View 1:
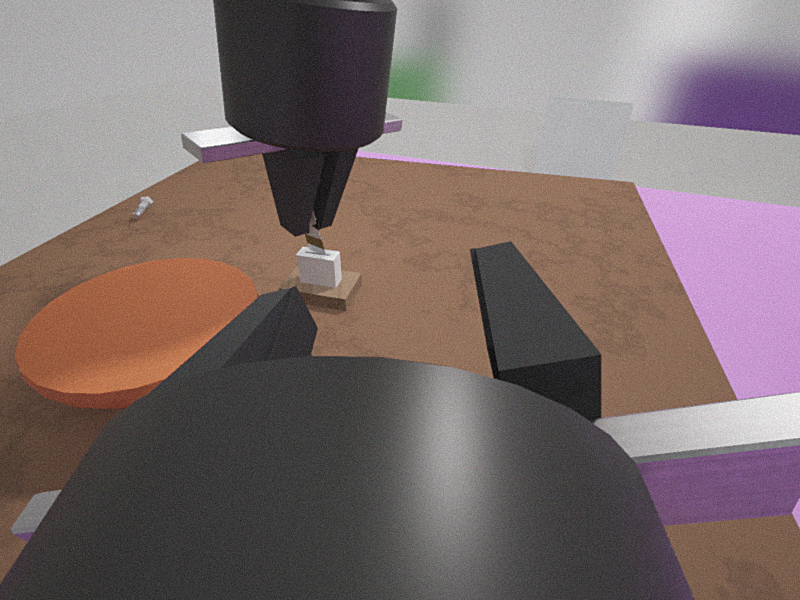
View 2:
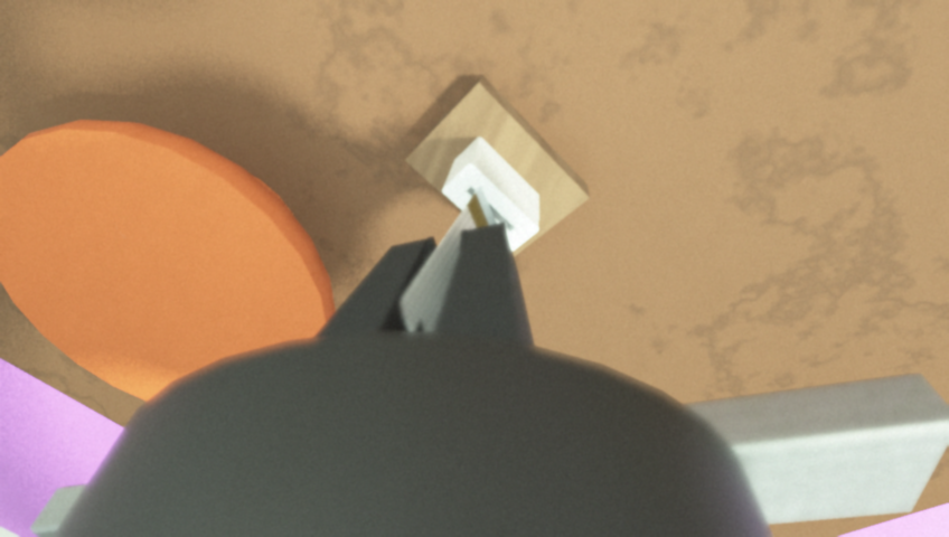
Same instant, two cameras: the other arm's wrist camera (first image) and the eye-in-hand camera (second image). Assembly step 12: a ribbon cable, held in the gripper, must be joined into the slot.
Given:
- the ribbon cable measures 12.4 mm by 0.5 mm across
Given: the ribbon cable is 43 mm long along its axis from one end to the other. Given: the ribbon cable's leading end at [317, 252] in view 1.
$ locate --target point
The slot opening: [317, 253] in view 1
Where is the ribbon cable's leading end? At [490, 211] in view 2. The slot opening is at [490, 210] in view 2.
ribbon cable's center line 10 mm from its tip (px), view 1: [312, 236]
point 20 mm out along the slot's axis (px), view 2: [481, 259]
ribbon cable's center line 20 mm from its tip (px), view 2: [462, 259]
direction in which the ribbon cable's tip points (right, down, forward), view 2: [0.29, -0.53, 0.80]
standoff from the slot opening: 1 mm
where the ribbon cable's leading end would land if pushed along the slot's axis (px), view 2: [490, 210]
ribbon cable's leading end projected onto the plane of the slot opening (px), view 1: [317, 253]
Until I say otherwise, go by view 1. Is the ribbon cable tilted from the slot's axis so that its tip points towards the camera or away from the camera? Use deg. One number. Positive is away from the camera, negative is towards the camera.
3
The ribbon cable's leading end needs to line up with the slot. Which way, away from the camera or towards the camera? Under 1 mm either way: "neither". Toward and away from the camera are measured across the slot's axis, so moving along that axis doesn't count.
neither
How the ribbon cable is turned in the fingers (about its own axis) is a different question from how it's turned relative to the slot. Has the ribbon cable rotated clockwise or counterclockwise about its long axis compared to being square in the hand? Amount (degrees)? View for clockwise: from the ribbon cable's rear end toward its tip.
7° counterclockwise
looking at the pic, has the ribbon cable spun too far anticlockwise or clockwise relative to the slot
clockwise
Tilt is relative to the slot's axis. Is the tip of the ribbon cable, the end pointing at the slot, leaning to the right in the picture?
Yes
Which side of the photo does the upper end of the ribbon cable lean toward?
The left.
